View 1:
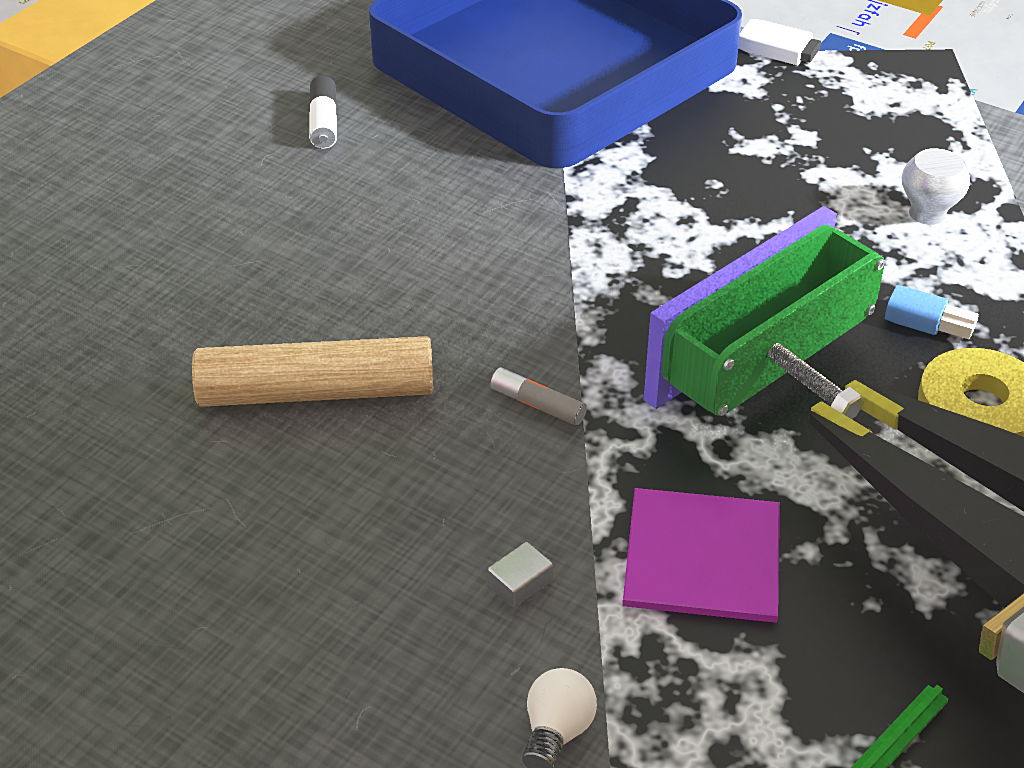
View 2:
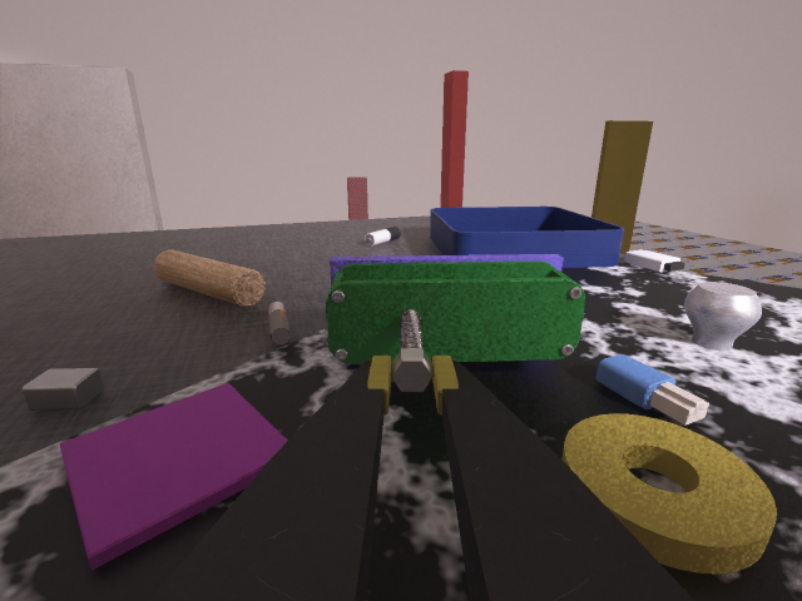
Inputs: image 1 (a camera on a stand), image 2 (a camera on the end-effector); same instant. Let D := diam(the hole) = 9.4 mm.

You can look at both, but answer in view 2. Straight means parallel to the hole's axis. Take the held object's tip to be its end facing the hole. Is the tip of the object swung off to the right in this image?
Yes.
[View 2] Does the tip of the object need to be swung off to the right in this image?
No.
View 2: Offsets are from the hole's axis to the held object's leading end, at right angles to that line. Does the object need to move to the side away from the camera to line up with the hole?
Yes
